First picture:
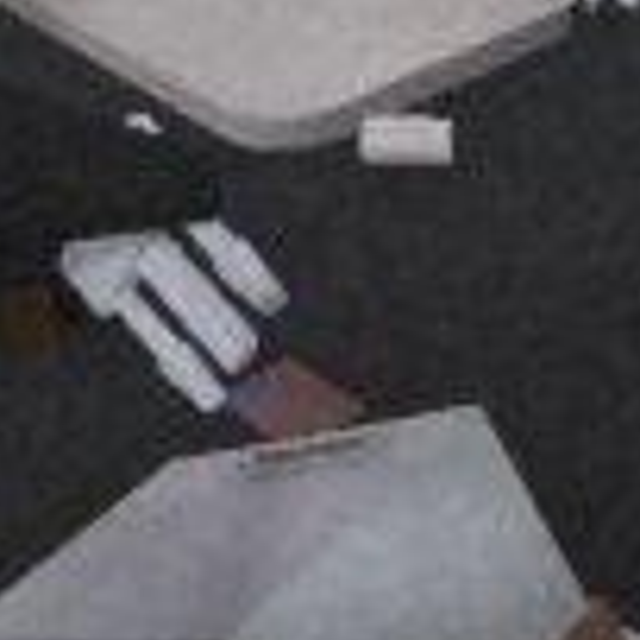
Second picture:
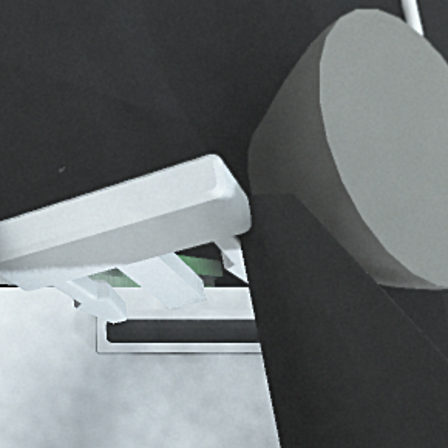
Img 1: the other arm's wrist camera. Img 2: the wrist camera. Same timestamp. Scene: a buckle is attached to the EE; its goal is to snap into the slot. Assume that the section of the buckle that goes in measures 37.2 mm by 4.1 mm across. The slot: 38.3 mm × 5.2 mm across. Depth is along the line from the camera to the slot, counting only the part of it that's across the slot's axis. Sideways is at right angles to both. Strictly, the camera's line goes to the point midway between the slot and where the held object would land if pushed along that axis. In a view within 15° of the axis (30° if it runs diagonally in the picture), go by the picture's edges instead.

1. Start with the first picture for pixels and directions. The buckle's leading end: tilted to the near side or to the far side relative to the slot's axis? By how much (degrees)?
near side, 25°

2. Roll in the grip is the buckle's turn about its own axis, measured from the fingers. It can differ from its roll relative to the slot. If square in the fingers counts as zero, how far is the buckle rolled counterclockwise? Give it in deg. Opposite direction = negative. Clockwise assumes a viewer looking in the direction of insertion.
5

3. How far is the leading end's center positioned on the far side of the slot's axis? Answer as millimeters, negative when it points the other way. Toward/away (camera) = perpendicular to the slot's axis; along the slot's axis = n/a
5

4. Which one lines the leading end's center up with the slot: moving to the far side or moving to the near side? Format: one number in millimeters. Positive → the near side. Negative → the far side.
5

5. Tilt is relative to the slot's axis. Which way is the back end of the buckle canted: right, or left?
It's canted left.

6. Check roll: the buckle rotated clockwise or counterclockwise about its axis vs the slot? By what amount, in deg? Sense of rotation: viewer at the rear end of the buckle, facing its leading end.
counterclockwise, 6°
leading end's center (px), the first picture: (246, 357)
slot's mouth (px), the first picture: (300, 452)
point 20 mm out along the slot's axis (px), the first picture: (244, 356)
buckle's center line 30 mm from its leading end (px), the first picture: (140, 239)
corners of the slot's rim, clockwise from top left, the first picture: (229, 470), (248, 455), (378, 432), (359, 449)
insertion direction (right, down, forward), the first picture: [0.47, 0.87, 0.13]
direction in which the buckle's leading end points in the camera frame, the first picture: [0.68, 0.68, -0.27]
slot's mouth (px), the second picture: (194, 330)
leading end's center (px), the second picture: (187, 295)
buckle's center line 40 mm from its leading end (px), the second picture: (97, 218)
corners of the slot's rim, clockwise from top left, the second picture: (106, 319), (281, 319), (283, 342), (106, 342)
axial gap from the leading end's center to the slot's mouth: 19 mm
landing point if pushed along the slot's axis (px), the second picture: (175, 317)
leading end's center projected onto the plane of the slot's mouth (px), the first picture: (297, 446)
